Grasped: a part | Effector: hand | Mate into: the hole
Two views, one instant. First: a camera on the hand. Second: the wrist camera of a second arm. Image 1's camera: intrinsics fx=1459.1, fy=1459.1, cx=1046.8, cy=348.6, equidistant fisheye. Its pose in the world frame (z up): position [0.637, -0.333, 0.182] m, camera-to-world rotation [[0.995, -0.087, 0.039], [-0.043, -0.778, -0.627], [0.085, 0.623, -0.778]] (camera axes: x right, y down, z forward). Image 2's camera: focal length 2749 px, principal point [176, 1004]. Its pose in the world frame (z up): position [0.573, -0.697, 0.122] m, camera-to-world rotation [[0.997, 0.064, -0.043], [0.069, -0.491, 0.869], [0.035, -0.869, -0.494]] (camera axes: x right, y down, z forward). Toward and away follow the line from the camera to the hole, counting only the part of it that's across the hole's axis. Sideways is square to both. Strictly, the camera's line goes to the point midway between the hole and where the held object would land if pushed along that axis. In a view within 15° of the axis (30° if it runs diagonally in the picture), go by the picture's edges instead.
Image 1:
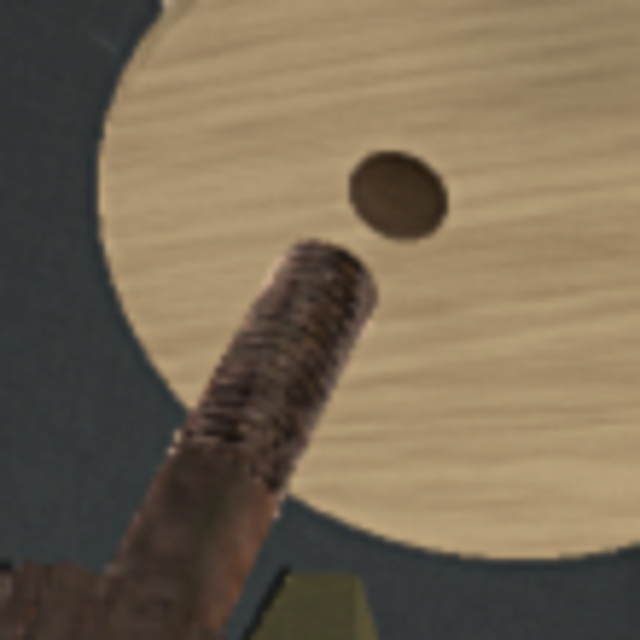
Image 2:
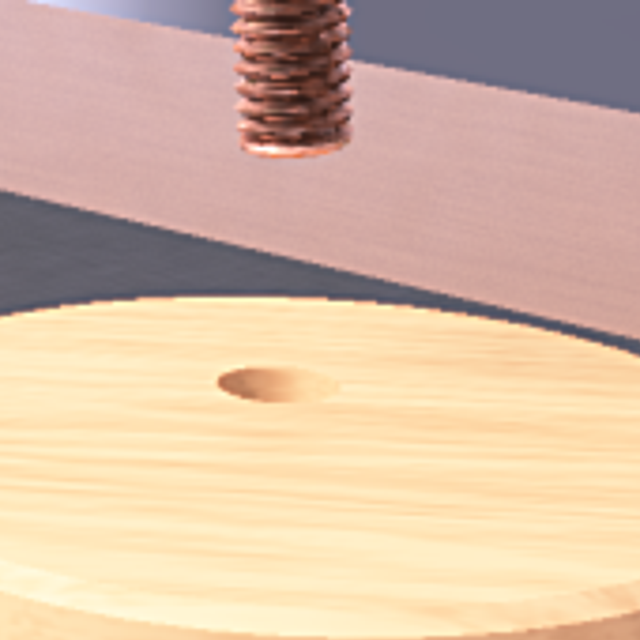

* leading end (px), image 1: [329, 281]
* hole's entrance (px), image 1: [397, 196]
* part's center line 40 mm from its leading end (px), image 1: [179, 571]
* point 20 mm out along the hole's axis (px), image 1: [349, 296]
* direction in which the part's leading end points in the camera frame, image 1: [0.00, -0.66, 0.75]
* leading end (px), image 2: [295, 143]
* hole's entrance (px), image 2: [279, 384]
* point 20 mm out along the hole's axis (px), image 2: [289, 188]
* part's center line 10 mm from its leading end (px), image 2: [292, 41]
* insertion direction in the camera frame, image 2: [-0.03, 0.87, 0.49]
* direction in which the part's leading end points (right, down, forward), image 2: [0.06, 0.85, 0.53]
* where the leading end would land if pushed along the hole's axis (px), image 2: [283, 371]
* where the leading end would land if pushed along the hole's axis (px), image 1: [389, 164]
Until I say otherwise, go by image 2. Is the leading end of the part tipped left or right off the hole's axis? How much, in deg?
right, 5°
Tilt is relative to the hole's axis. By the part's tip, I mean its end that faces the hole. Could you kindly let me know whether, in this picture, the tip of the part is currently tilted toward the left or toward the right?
The tip is tilted toward the right.
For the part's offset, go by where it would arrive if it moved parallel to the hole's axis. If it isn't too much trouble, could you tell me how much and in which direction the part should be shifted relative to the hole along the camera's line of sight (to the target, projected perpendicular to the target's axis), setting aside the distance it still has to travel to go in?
5 mm toward the camera
